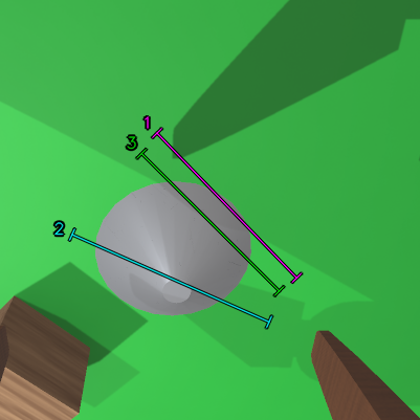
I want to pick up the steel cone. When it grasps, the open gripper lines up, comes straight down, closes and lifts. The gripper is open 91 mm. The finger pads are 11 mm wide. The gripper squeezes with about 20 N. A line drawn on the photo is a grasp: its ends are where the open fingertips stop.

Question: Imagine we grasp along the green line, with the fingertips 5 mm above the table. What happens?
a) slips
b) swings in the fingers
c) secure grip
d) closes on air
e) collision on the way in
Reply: a
